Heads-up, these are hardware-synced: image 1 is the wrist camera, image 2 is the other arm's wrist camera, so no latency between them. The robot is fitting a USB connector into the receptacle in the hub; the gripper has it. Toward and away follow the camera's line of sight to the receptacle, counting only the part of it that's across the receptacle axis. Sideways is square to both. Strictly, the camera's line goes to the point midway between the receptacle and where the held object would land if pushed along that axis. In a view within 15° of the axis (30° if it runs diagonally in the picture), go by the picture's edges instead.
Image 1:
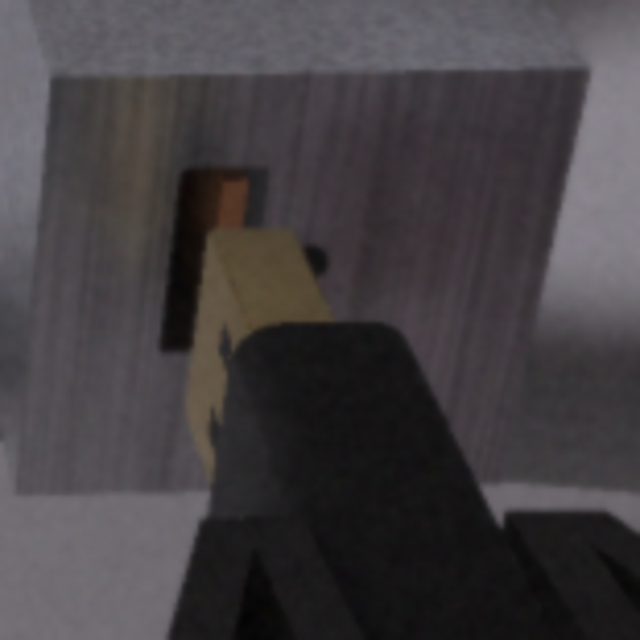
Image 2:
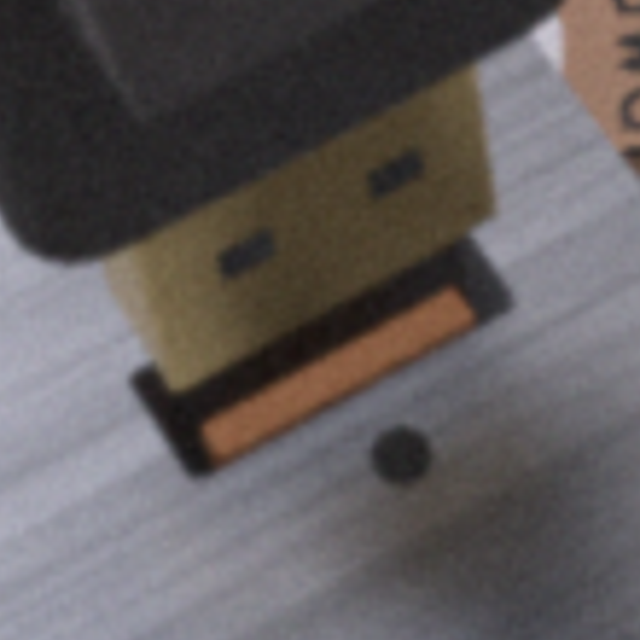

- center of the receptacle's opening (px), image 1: [213, 262]
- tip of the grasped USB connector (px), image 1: [237, 320]
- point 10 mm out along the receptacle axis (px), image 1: [257, 375]
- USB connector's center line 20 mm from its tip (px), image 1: [342, 588]
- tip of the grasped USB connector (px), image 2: [306, 255]
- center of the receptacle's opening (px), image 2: [322, 340]
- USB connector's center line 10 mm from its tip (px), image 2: [268, 86]
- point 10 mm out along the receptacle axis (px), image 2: [286, 183]
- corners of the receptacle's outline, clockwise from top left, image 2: [122, 375], [447, 199], [521, 305], [193, 486]
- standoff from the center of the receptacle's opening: 5.5 mm
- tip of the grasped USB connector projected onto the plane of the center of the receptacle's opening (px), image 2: [325, 338]
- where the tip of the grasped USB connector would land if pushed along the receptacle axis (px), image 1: [213, 260]

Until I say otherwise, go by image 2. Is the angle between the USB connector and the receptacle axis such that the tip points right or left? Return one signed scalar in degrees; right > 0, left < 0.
-0.1

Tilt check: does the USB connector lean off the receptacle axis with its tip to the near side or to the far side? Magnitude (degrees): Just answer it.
0.0 degrees

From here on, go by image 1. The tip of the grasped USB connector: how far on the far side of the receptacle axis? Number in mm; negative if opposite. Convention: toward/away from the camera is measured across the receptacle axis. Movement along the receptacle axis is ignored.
-0.1
